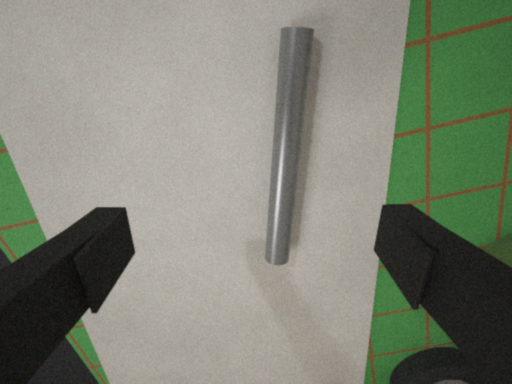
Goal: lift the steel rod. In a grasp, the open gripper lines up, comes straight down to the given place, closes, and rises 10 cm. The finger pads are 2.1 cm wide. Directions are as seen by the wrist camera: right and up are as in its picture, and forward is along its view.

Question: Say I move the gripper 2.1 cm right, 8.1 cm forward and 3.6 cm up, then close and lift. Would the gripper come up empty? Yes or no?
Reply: No
